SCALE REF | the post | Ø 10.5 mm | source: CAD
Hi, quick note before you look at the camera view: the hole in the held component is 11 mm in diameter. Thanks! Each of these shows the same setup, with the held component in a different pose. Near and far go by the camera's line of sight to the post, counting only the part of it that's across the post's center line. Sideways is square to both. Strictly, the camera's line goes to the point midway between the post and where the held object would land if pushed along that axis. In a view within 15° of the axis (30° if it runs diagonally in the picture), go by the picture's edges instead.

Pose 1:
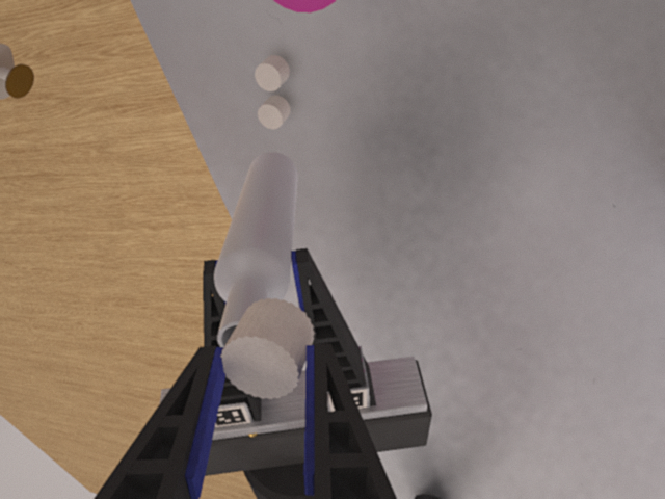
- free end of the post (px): [239, 339]
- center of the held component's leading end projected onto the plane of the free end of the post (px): [279, 318]
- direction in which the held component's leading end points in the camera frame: [0.20, -0.48, 0.86]

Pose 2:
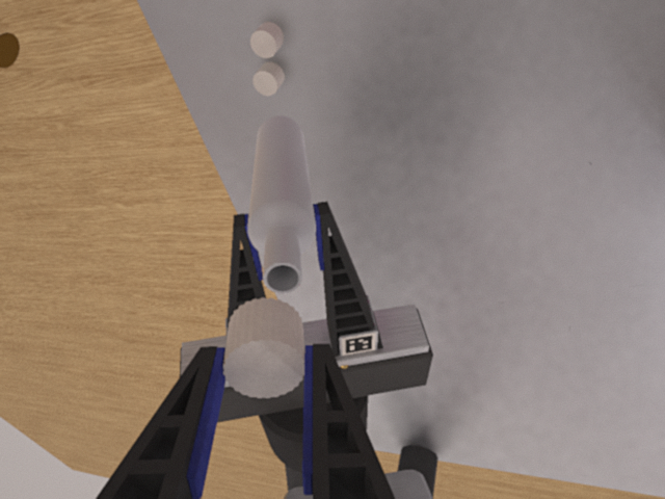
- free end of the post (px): [282, 278]
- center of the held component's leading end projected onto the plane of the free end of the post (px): [267, 269]
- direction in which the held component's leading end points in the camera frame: [-0.10, -0.53, 0.84]

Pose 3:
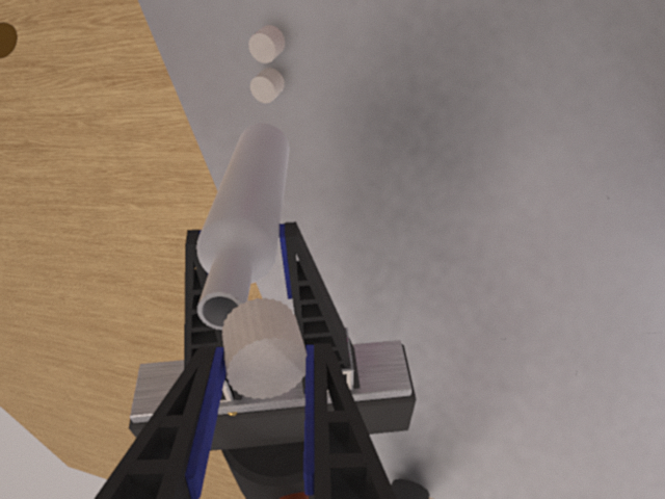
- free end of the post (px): [221, 311]
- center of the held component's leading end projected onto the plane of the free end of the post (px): [260, 322]
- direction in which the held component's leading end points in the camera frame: [-0.25, -0.50, 0.83]

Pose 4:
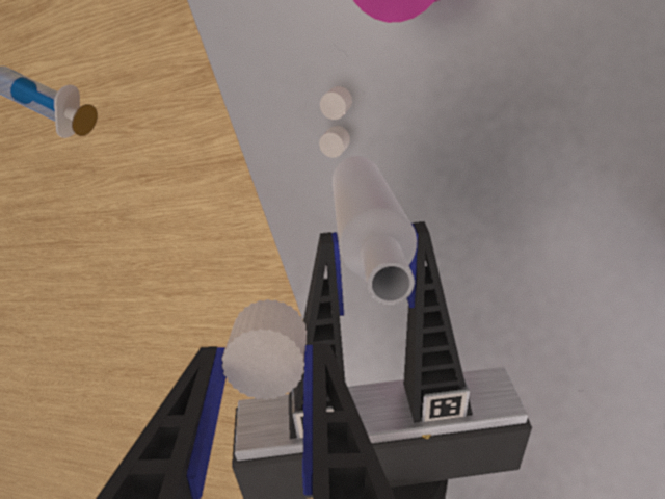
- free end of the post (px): [390, 283]
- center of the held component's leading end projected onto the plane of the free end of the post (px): [270, 327]
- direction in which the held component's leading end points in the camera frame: [-0.02, -0.34, 0.94]

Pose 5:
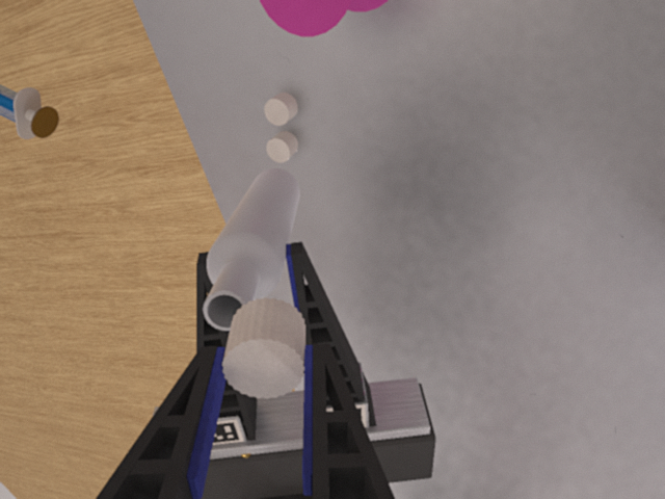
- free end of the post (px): [225, 311]
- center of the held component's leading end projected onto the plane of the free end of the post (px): [270, 318]
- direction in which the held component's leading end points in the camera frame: [-0.04, -0.52, 0.86]

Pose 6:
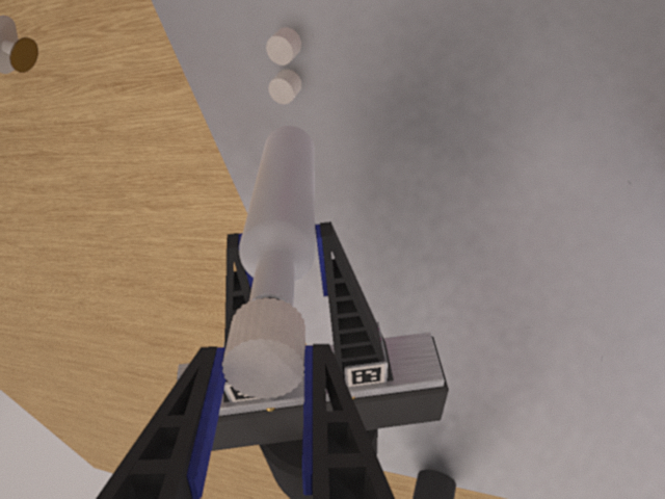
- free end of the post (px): [270, 311]
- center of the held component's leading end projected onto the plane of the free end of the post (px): [270, 311]
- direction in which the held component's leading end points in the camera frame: [-0.04, -0.52, 0.86]

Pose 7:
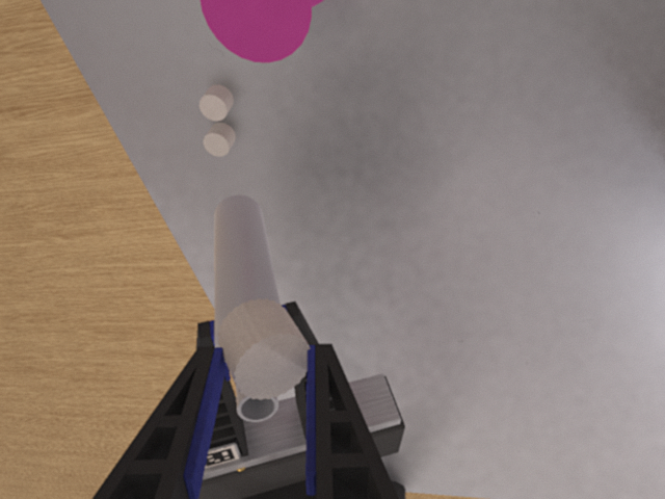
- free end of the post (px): [258, 408]
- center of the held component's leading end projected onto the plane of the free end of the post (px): [253, 324]
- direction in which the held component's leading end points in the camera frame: [-0.43, -0.44, 0.79]

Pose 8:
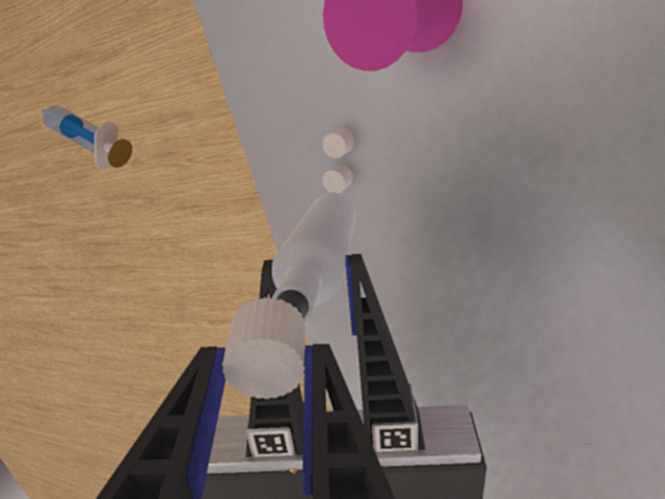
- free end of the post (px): [291, 305]
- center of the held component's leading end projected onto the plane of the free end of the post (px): [278, 307]
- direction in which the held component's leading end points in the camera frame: [-0.04, -0.52, 0.86]
